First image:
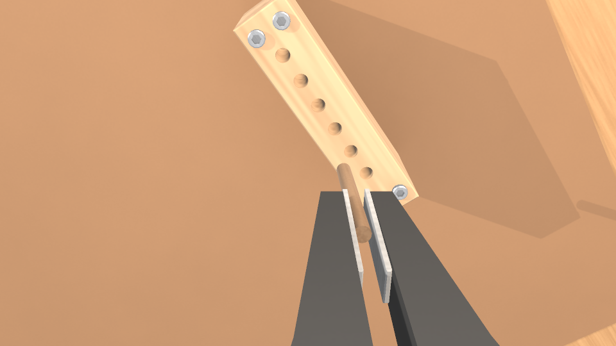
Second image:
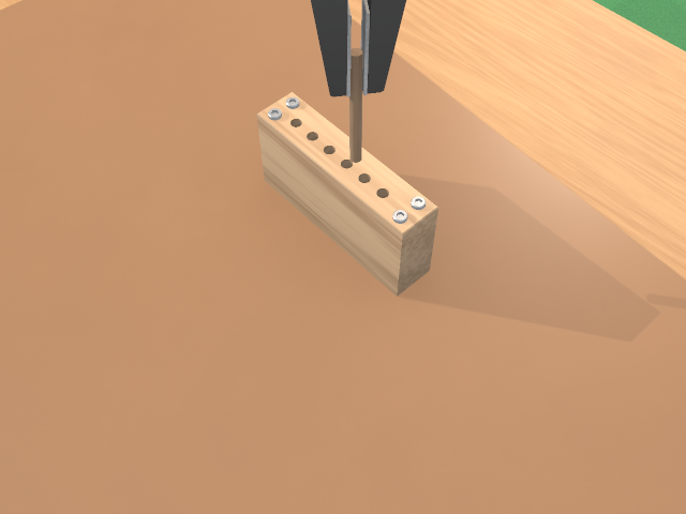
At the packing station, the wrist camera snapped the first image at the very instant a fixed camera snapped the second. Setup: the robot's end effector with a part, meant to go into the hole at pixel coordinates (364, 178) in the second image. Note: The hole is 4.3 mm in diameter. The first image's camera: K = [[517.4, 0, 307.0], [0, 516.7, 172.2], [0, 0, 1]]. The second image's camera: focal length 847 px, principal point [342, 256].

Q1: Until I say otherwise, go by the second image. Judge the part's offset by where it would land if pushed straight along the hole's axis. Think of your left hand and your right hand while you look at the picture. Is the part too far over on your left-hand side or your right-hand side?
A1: It's too far over on the left-hand side.
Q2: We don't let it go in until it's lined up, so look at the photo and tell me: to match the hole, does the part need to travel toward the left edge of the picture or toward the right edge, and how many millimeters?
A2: Toward the right edge, 3.1 mm
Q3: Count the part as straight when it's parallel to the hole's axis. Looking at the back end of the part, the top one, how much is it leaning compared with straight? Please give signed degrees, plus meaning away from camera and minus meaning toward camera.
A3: +5°
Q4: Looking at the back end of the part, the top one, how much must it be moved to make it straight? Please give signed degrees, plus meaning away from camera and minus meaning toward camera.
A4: -5°
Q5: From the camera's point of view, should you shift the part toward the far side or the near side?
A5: The far side
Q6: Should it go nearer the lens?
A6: No
